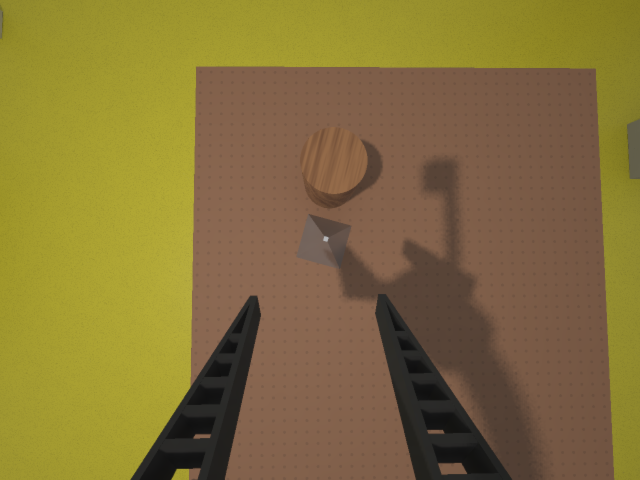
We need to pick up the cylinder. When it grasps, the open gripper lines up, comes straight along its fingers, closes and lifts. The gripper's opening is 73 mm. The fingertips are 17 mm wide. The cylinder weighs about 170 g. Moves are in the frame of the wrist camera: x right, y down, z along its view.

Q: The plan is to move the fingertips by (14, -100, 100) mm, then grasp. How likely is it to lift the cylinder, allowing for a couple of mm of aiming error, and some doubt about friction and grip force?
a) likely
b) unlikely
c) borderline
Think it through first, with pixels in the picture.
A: Open fingertips: (296, 181) and (368, 180)
Their height above the table: 68 mm
Way in: clear.
The fingers overlap it by 23 mm from their tips.
Width at the pads: 61 mm
Once gripped, the pads press on it about 15° from head-on.
Weight: about 170 g
Center of mass: (331, 173)
The pads can hold that.
Answer: a

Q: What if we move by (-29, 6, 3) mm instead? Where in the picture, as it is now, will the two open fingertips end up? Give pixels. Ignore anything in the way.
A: (214, 313) and (329, 311)

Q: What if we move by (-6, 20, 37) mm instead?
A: (262, 319) and (357, 317)

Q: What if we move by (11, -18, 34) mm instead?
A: (284, 269) and (380, 268)

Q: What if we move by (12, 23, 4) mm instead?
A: (280, 340) and (394, 338)
